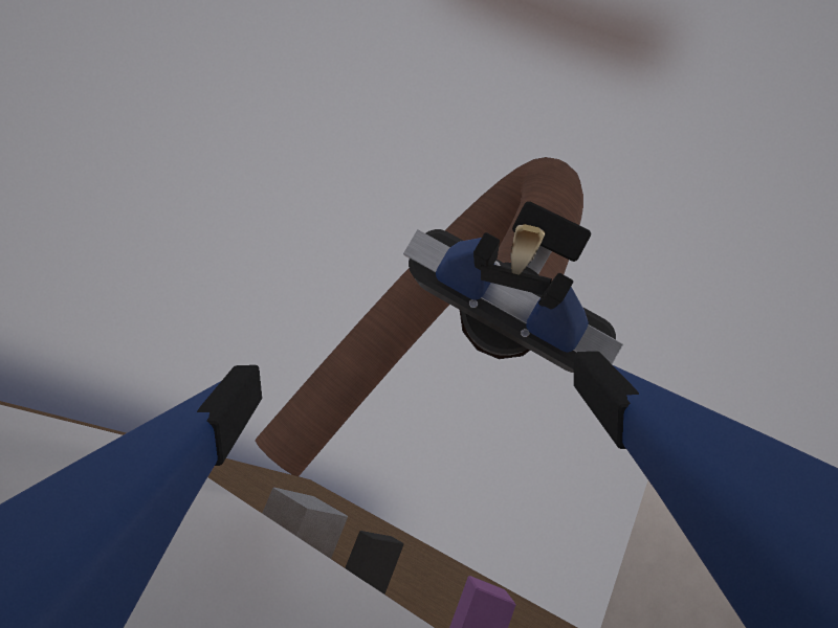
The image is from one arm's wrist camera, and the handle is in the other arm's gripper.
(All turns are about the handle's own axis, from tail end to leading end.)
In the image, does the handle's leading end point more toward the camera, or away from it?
toward
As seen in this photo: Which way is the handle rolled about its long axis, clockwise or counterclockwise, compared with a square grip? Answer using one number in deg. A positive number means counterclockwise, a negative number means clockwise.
15.5
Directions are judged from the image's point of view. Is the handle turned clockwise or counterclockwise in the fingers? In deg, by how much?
counterclockwise, 15.5°
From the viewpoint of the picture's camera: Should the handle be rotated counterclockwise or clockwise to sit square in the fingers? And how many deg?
clockwise, 15.5°
